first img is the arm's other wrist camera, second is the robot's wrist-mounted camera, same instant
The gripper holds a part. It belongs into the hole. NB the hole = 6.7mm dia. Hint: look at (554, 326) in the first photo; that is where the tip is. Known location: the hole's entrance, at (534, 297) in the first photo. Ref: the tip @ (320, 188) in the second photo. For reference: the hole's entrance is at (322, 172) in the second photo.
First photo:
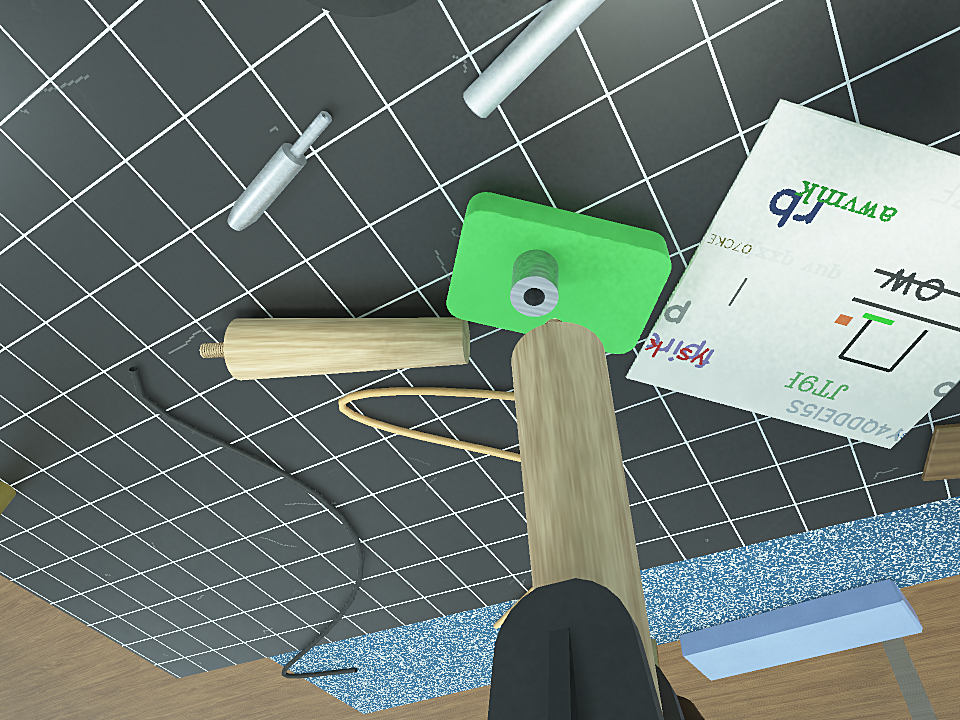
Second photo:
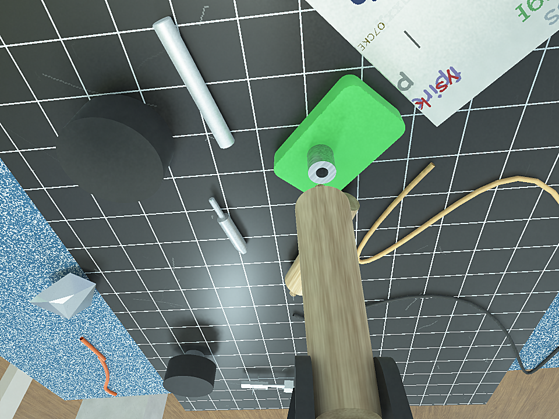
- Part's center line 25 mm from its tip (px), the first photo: (561, 384)
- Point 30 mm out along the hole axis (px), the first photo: (531, 357)
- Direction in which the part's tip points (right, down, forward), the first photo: [0.02, -0.61, 0.80]
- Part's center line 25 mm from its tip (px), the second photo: (324, 222)
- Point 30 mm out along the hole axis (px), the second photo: (326, 210)
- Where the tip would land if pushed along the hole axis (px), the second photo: (317, 160)
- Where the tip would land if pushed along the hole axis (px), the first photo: (554, 281)
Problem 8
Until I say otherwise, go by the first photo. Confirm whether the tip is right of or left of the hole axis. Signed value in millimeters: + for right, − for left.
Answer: +6.0
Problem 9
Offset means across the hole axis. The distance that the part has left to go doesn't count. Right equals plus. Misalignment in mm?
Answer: 6.0 mm
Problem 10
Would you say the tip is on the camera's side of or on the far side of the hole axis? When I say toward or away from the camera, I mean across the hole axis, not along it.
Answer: Camera's side
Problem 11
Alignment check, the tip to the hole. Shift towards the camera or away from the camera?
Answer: Away
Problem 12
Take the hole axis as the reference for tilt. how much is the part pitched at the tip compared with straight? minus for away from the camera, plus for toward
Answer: -2°
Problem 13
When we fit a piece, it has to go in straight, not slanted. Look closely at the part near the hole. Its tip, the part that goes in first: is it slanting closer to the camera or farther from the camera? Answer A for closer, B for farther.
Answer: B
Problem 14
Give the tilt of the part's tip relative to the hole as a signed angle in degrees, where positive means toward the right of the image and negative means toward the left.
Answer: -4°
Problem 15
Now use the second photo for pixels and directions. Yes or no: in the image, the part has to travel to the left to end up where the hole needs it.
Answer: No
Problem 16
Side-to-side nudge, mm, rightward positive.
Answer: 1.8 mm
